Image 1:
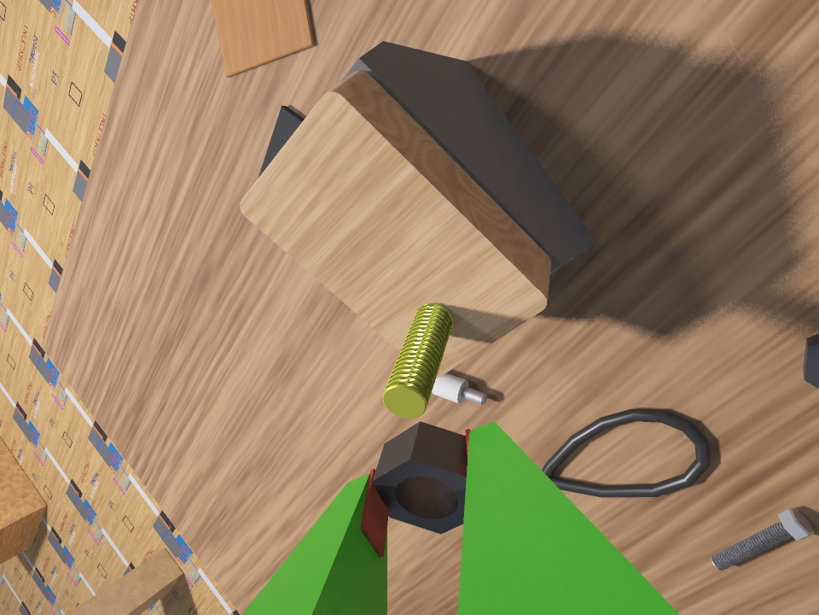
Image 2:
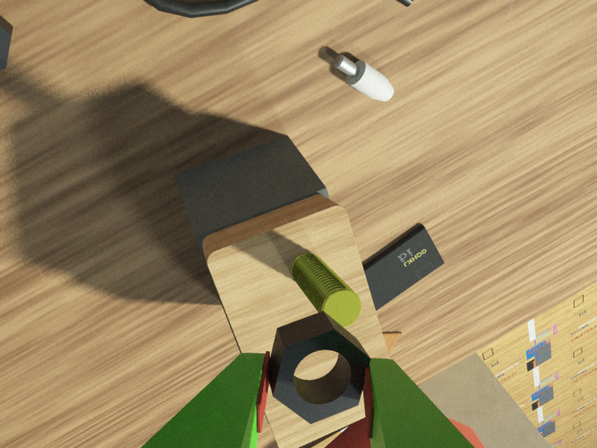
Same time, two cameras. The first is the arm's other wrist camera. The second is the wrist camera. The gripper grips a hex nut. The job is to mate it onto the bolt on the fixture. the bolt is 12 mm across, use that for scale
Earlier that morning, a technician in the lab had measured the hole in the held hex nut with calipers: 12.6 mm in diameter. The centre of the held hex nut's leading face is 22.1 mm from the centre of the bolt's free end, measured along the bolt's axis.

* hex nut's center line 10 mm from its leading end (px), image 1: [426, 497]
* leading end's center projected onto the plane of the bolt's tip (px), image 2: [289, 317]
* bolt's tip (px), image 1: [404, 403]
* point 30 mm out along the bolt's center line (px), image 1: [368, 501]
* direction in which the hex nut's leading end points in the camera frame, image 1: [0.20, -0.55, 0.81]
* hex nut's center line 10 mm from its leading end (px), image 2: [322, 377]

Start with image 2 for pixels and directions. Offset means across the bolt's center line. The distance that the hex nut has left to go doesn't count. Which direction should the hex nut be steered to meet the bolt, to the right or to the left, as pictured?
It should be steered to the right.

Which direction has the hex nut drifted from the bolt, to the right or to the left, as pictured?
It has drifted to the left.
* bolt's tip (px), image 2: [342, 309]
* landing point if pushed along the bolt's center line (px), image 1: [453, 387]

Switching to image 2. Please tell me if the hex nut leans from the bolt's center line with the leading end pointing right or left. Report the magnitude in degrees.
3° right

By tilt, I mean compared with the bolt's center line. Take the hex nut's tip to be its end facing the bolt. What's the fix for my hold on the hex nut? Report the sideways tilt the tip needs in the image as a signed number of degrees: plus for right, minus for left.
-3°
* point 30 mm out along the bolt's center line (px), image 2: [386, 359]

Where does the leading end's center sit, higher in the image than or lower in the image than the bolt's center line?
lower

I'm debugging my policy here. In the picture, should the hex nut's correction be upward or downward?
Upward
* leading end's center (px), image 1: [434, 458]
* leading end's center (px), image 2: [312, 355]

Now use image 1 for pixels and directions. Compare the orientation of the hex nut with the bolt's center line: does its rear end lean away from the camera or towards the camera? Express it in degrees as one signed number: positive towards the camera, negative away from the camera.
+2
